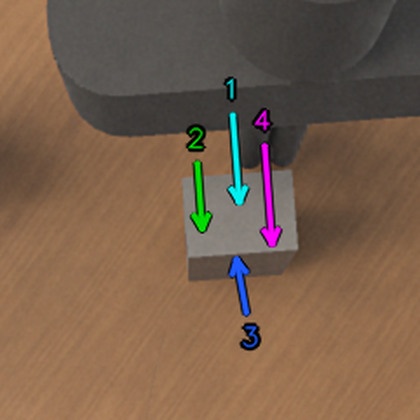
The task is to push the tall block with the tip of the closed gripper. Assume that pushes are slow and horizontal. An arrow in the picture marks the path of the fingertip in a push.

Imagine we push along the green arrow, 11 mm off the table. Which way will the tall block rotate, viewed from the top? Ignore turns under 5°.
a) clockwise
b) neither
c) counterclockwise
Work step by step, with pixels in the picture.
The push goes from (197, 163) to (202, 229).
In the picture, it goes mostly down.
The center of mass is at (236, 230). Projected to the push's height, it's at (233, 240).
The push's line passes left of the center of mass.
Pushing down, left of the center of mass, turns it counterclockwise.
Answer: c
